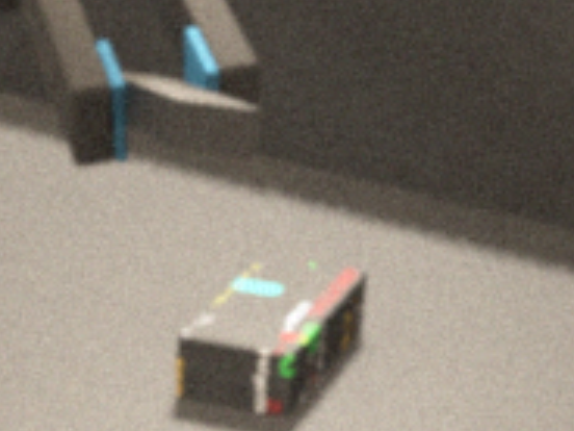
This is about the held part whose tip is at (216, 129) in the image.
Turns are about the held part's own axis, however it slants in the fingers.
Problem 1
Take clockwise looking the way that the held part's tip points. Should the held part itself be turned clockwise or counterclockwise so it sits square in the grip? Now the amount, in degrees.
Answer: Clockwise, 15°
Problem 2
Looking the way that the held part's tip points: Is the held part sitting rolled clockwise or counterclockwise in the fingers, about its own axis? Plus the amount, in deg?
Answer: Counterclockwise, 15°
